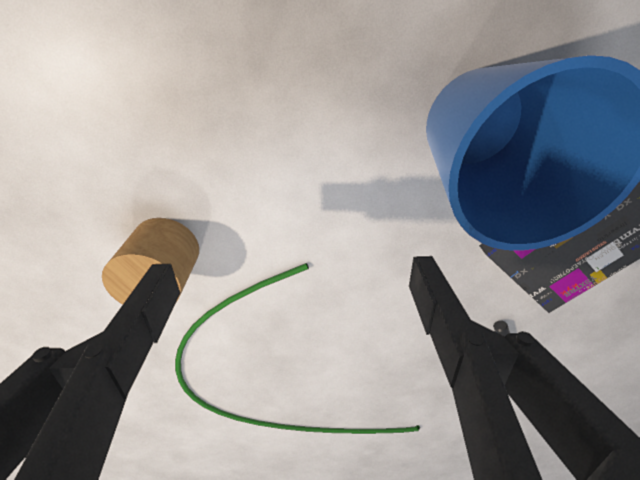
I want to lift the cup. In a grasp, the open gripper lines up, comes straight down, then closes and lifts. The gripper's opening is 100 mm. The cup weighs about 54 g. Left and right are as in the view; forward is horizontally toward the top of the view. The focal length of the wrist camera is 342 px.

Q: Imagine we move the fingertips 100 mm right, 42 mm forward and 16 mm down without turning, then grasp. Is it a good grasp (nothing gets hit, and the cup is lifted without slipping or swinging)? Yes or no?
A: Yes
